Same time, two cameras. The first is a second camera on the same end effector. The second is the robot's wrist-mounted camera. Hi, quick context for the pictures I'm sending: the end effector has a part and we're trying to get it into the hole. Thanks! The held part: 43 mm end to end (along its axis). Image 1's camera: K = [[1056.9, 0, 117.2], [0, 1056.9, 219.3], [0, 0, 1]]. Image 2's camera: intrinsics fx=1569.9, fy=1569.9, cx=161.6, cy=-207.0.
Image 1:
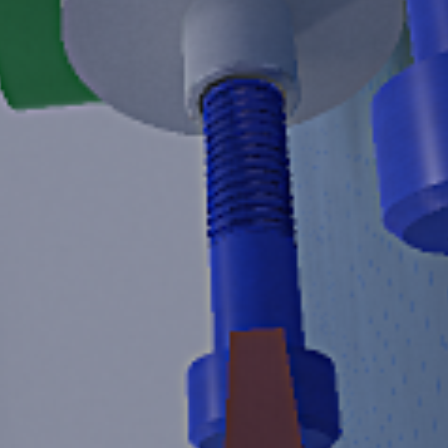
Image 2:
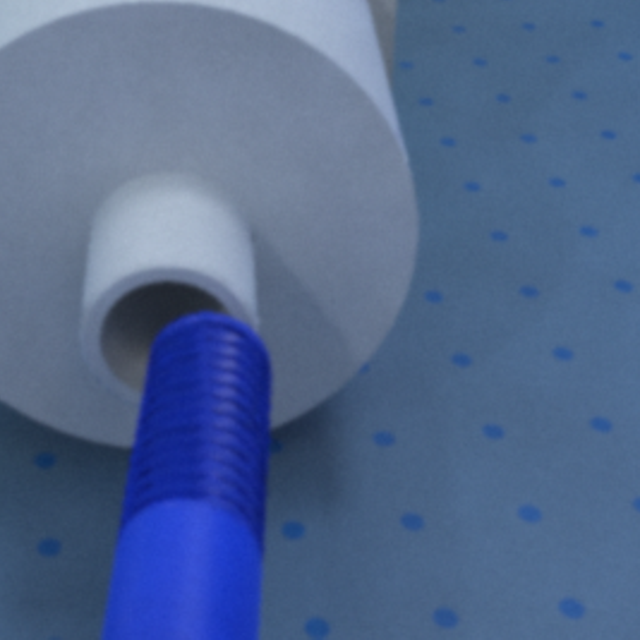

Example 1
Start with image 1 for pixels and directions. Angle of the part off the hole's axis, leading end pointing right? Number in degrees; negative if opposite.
0

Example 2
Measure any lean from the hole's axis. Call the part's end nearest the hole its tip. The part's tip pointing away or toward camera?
toward

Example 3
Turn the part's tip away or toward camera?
away

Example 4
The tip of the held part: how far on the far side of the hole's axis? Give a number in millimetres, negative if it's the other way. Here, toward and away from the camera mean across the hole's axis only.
-3
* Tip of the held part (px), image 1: (243, 101)
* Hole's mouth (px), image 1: (242, 102)
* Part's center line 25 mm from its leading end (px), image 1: (255, 287)
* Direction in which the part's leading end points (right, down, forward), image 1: [0.01, -0.87, 0.49]
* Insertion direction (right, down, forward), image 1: [0.01, -0.83, 0.56]
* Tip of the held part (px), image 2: (210, 363)
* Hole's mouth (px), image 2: (168, 340)
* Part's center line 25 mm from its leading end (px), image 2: (183, 614)
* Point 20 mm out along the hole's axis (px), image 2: (164, 526)
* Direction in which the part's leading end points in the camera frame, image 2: [0.10, -0.29, 0.95]
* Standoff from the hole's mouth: 3 mm
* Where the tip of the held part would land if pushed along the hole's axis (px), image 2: (210, 342)
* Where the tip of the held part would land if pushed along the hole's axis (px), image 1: (242, 84)
